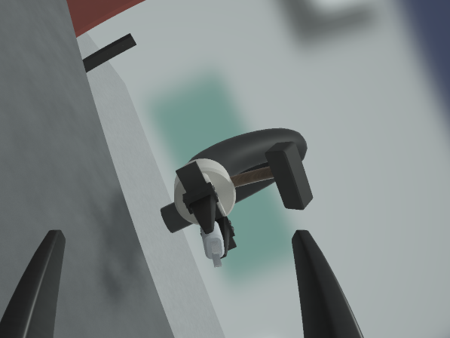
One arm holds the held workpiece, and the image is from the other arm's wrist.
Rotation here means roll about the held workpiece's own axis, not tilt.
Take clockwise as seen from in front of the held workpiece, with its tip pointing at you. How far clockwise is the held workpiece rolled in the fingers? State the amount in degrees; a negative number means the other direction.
17.3
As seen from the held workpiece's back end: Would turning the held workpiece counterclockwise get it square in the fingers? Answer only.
No
